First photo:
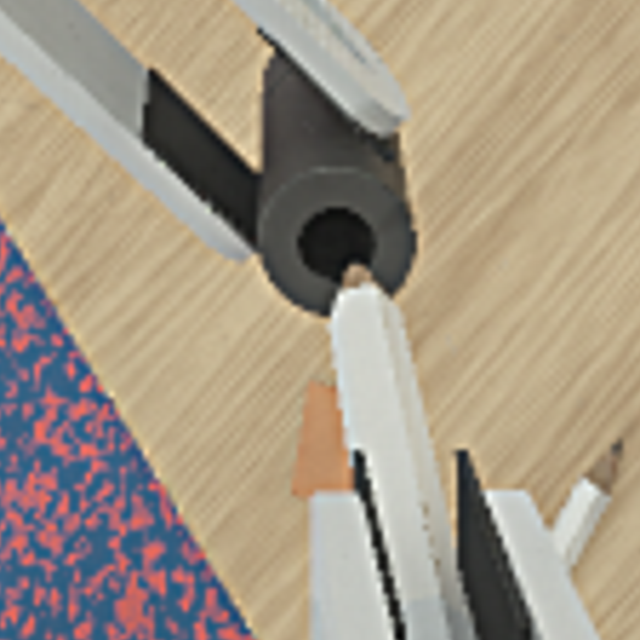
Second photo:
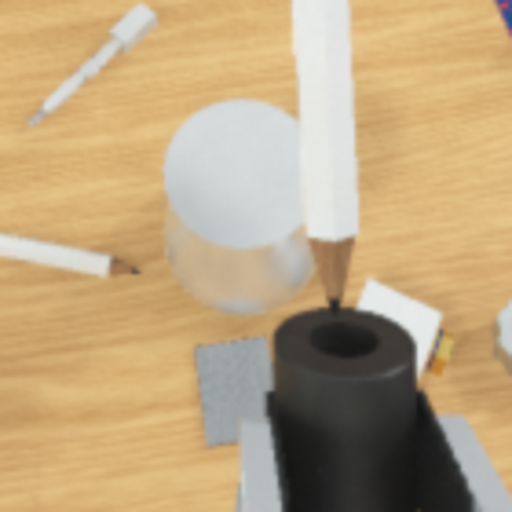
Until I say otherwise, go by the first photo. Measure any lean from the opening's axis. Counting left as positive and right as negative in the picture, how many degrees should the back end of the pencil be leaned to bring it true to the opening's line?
3°
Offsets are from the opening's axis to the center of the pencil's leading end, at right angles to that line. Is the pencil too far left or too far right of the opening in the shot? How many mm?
Right, 2 mm
